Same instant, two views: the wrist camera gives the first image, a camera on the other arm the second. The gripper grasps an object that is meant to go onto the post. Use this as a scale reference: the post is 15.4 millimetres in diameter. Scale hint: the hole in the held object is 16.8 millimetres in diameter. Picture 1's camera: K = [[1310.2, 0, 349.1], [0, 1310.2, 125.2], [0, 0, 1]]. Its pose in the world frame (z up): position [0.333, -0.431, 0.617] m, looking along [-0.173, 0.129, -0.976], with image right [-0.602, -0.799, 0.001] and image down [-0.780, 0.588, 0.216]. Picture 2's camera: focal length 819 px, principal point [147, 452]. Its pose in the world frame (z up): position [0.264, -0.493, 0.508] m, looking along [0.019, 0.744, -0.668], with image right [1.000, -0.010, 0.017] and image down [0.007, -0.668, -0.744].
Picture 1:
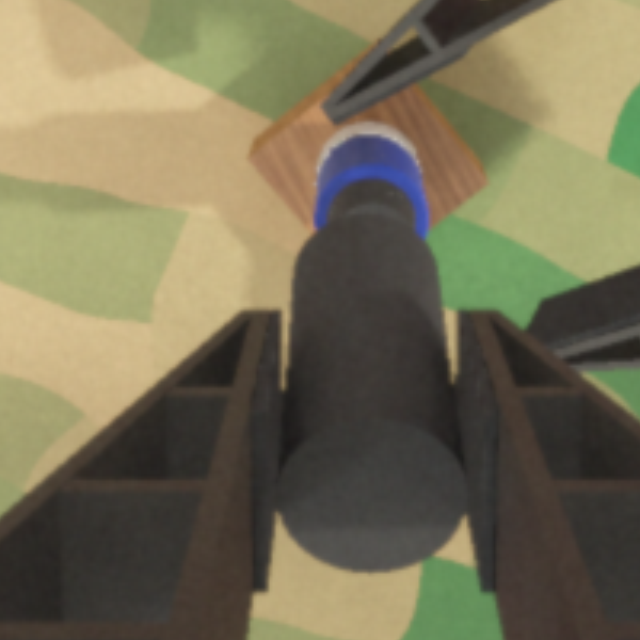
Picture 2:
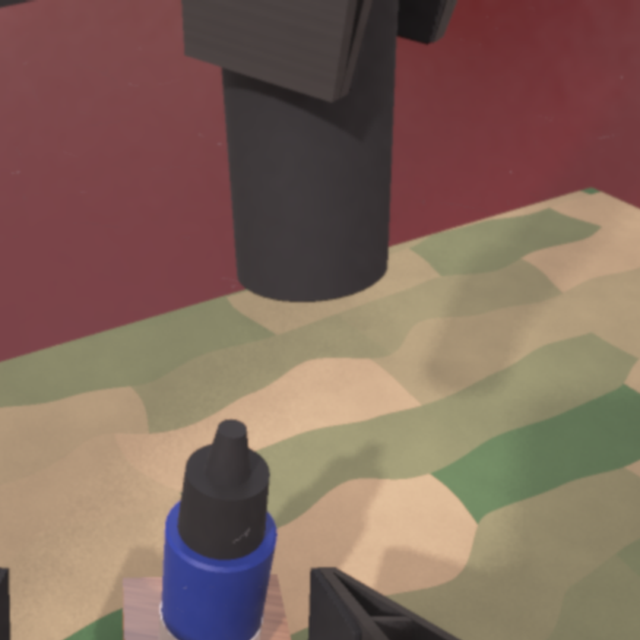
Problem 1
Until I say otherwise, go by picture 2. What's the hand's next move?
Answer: Tilt the object's rear end 10 degrees right and 5 degrees towards the camera, pivoting on its leading end. Shift the object 7.8 mm left and 1.9 mm away from the camera. Then slide it straight on.

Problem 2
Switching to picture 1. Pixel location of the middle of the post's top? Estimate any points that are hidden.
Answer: [373, 263]

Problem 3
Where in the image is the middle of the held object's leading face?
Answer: [365, 277]

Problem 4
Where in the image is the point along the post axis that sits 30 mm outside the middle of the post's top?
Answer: [378, 335]

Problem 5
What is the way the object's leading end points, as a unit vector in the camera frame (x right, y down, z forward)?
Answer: [0.00, -0.39, 0.92]

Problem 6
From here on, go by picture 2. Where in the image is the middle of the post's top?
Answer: [232, 428]

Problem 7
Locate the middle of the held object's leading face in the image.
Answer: [311, 270]

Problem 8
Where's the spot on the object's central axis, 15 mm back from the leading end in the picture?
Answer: [308, 152]

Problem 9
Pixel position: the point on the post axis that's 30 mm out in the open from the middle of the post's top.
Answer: [252, 254]

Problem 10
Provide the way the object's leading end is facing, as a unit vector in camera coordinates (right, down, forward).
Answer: [0.13, 0.81, 0.58]

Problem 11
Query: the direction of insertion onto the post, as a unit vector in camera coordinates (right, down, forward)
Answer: [-0.02, 0.74, 0.67]

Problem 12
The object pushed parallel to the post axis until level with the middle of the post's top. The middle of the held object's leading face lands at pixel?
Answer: [281, 442]

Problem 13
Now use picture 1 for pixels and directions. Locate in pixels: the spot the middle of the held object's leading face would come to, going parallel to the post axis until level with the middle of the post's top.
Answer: [363, 213]

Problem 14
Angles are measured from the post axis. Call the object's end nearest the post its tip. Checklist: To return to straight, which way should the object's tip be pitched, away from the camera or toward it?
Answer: The tip should be pitched 11° away from the camera.

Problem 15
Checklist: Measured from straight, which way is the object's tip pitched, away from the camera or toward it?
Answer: The tip is pitched 11° toward the camera.

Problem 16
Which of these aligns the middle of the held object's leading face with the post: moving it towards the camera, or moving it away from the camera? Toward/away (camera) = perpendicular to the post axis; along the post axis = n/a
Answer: away

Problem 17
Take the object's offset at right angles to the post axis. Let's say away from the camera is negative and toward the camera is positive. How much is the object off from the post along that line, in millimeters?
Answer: +7.9 mm

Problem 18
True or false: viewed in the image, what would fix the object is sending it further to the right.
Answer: True
